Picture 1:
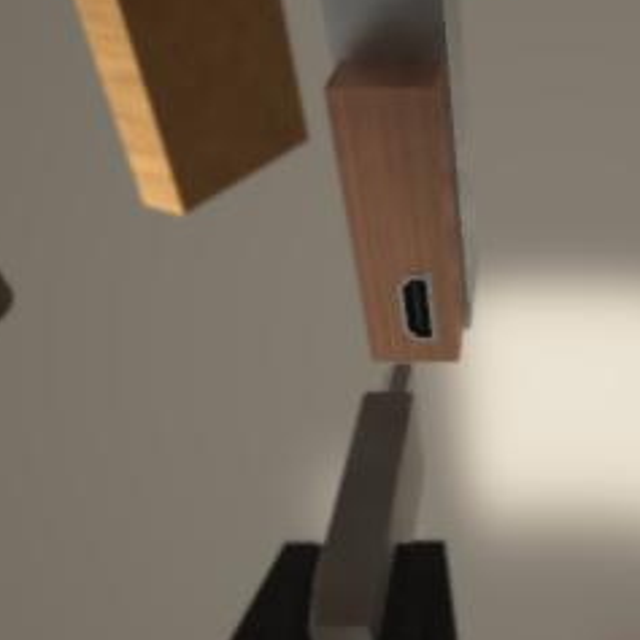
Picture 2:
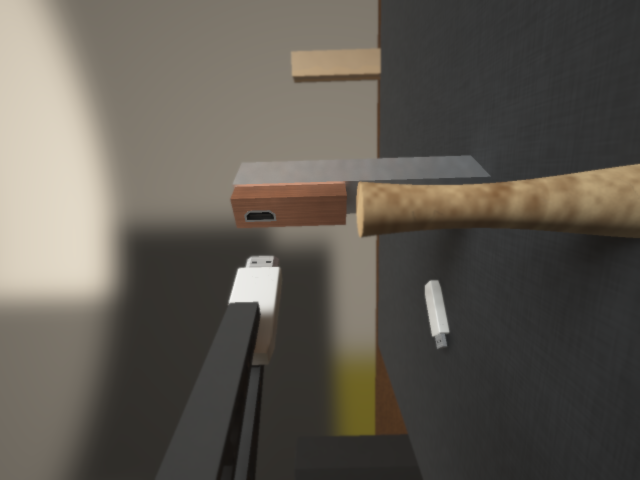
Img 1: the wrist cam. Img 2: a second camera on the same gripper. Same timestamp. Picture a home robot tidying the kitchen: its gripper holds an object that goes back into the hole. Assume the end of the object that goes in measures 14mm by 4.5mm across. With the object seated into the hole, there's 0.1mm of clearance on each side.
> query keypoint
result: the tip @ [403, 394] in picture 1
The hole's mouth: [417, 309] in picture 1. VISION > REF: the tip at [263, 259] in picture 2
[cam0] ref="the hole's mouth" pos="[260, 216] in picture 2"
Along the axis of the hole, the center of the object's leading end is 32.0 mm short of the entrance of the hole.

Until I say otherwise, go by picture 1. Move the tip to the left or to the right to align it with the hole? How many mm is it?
left, 1 mm

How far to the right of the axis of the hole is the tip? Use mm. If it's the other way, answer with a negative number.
+1

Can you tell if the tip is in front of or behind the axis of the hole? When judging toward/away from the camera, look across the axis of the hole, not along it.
in front

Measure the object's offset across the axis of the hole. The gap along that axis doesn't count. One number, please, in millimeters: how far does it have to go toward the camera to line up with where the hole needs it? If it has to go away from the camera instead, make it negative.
-6 mm

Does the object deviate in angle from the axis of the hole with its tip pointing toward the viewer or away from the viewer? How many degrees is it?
0°
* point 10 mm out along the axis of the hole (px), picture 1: [410, 339]
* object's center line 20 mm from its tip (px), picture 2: [257, 293]
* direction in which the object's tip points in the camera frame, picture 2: [-0.01, -0.62, 0.79]
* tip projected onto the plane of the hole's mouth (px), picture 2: [271, 219]
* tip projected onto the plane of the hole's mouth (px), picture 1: [425, 285]

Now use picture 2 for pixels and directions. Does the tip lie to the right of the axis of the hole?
yes

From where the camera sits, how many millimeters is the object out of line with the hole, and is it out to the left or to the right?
6 mm, to the right
